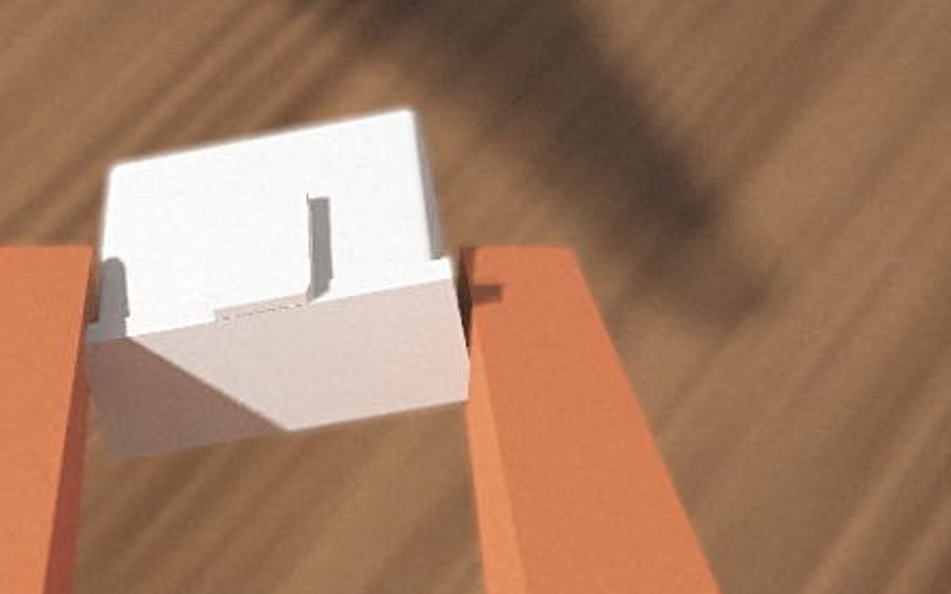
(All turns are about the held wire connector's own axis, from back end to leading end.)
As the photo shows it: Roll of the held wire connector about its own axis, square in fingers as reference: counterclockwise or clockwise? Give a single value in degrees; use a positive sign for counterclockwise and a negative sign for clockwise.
13

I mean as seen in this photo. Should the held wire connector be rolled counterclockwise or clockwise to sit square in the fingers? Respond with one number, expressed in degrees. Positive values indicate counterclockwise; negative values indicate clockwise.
-13

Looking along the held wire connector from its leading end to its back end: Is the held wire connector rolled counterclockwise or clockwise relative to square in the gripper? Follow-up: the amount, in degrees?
clockwise, 13°
